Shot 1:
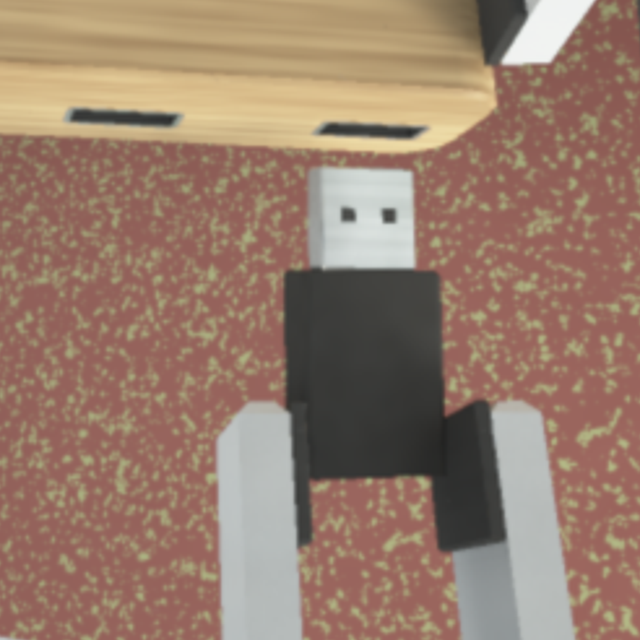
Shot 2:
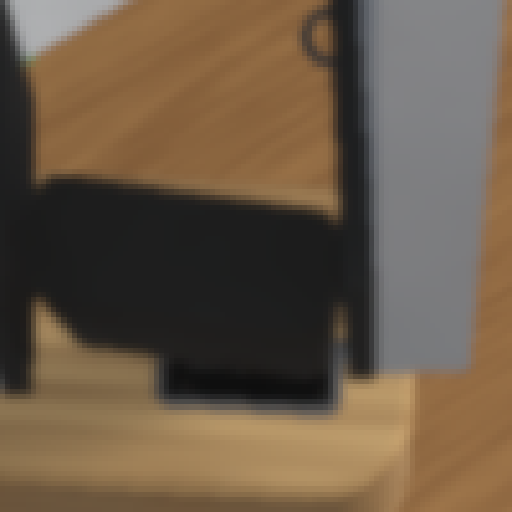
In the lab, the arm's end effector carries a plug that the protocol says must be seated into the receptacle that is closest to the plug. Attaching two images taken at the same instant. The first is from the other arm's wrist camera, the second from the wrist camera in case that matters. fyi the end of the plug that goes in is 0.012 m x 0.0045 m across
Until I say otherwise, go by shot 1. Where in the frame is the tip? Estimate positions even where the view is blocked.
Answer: x=360, y=169

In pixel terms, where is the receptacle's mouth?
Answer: x=370, y=130

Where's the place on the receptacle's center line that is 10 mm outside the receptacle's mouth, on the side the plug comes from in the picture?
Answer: x=376, y=209

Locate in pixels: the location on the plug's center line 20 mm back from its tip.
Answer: x=363, y=338

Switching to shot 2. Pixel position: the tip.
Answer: x=217, y=334

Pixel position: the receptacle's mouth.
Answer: x=249, y=370

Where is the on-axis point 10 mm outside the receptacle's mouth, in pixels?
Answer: x=242, y=328

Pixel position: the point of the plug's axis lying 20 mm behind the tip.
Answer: x=198, y=292

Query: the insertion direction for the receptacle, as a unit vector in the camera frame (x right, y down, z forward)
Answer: [-0.01, 0.32, 0.95]

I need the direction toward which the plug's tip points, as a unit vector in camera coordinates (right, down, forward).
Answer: [-0.01, 0.15, 0.99]

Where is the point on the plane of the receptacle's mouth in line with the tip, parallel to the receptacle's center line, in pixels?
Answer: x=222, y=356

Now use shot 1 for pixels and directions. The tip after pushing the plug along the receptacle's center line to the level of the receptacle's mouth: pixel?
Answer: x=357, y=127

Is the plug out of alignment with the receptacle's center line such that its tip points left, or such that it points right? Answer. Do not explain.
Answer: right

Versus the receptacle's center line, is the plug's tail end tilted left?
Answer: yes

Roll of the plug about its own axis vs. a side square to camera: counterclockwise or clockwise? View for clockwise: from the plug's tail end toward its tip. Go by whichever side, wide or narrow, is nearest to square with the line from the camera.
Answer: clockwise

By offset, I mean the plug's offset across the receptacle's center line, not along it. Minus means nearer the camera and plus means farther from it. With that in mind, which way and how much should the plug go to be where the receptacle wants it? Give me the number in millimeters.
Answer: +1.7 mm

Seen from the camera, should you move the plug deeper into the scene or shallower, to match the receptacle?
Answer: Deeper

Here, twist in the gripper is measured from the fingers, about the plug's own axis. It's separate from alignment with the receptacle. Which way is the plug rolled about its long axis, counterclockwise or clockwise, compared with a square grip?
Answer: clockwise

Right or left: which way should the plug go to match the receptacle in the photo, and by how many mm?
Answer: Right, 1.6 mm

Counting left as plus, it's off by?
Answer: 1.6 mm

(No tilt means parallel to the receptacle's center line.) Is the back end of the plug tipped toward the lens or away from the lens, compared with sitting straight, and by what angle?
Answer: Away from the lens, 10°

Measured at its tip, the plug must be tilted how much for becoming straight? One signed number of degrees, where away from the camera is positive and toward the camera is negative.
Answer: +10°

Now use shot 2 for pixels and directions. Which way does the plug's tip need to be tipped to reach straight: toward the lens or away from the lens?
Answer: Toward the lens, by 10°.

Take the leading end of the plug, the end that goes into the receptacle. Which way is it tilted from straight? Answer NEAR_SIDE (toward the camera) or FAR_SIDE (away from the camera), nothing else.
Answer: FAR_SIDE
